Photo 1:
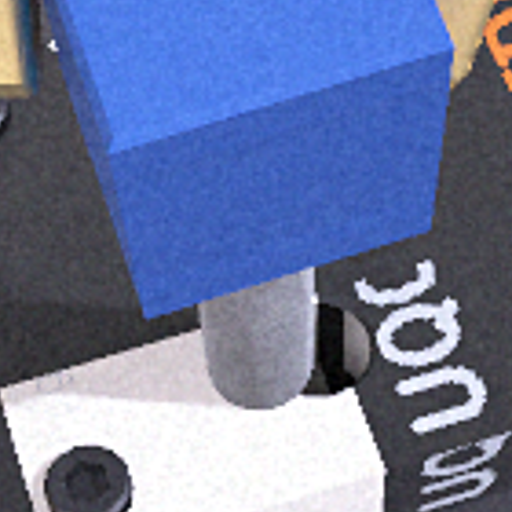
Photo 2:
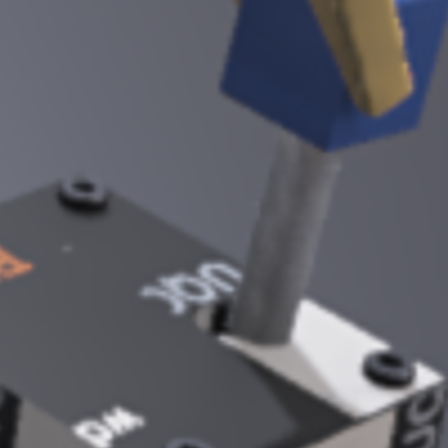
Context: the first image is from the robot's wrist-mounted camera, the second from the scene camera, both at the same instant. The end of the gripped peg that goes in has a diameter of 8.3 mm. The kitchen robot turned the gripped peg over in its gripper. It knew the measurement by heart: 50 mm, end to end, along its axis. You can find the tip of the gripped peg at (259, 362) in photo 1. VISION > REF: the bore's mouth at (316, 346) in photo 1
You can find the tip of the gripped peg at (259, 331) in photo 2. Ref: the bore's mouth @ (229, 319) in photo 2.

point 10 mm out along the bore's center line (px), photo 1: (315, 276)
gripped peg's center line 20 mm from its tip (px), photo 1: (249, 237)
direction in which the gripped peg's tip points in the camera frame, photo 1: [0.04, 0.26, 0.96]
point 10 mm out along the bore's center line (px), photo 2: (241, 249)
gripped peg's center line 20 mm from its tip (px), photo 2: (297, 188)
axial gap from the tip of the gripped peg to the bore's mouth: 0.6 mm
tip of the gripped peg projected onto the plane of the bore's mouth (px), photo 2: (258, 335)
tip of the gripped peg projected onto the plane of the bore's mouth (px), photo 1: (259, 365)
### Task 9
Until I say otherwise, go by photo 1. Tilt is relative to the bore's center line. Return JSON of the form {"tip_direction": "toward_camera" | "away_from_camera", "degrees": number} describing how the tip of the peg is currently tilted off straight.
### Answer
{"tip_direction": "away_from_camera", "degrees": 6}
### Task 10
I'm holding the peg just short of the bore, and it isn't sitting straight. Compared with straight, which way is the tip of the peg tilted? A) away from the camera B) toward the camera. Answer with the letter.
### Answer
A
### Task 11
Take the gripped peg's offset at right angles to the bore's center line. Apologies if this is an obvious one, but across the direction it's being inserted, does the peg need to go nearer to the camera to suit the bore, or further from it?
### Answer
further
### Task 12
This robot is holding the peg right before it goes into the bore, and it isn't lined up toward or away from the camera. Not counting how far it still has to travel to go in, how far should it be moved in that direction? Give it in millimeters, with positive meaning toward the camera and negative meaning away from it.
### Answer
-1.5 mm
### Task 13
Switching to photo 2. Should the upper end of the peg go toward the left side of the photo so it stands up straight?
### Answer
Yes
